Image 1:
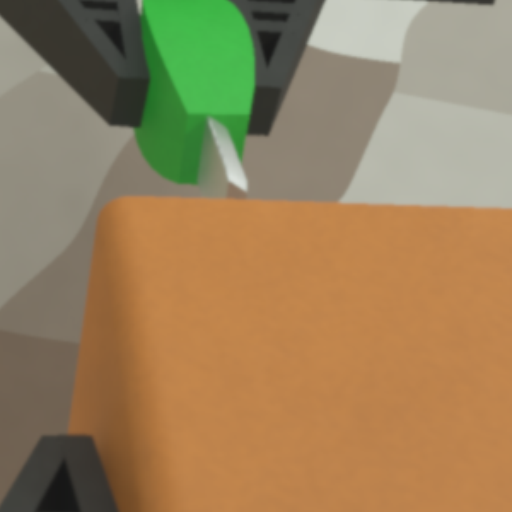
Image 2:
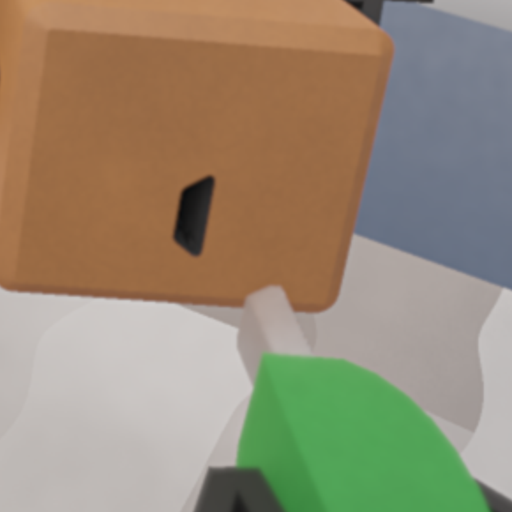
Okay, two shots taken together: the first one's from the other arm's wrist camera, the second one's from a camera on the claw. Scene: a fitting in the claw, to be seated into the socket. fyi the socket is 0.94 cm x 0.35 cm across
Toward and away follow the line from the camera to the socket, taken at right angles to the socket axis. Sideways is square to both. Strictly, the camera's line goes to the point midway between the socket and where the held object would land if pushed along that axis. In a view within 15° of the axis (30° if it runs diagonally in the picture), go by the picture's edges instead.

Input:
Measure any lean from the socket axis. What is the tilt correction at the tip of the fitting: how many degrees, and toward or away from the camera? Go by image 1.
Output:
6° away from the camera
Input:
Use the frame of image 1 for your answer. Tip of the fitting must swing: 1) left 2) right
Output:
1
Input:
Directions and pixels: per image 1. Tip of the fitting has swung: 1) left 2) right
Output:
2
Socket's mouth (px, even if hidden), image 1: (279, 374)
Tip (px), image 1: (234, 209)
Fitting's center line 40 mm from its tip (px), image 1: (175, 44)
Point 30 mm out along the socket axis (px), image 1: (223, 171)
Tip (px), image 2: (252, 317)
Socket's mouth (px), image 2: (192, 215)
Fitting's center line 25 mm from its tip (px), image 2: (336, 505)
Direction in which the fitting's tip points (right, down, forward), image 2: [-0.02, -0.46, 0.89]
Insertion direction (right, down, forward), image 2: [-0.03, -0.36, 0.93]
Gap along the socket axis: 23.5 mm
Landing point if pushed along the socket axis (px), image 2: (192, 215)
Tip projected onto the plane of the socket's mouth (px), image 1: (279, 373)
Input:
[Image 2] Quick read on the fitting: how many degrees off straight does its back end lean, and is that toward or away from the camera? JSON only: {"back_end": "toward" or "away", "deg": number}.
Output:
{"back_end": "away", "deg": 5}
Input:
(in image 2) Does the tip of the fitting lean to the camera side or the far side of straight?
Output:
It leans to the camera side, by 5°.
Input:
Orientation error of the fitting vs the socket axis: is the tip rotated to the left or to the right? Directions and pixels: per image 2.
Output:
Right
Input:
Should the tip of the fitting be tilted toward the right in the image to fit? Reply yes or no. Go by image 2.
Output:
no
